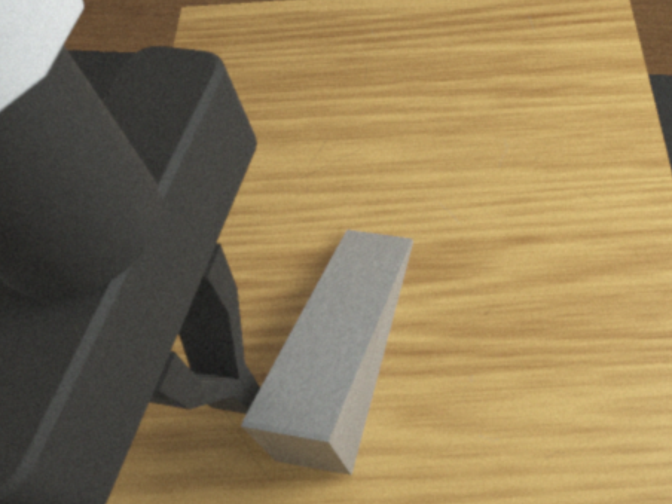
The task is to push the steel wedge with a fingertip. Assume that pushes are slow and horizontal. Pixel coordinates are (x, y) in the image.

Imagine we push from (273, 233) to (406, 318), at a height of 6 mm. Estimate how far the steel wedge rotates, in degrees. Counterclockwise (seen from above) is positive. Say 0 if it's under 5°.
-47
